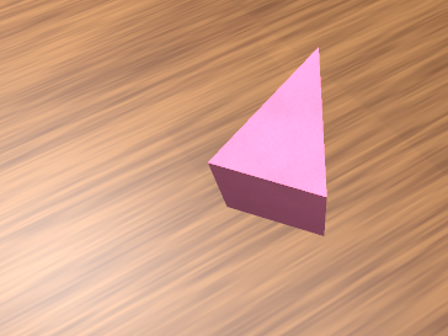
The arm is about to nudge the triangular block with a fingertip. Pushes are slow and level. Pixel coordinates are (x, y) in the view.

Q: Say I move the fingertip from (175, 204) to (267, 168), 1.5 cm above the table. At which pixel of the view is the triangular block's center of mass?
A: (288, 157)

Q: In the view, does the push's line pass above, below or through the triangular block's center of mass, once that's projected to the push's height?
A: Through it

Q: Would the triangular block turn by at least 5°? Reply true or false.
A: false
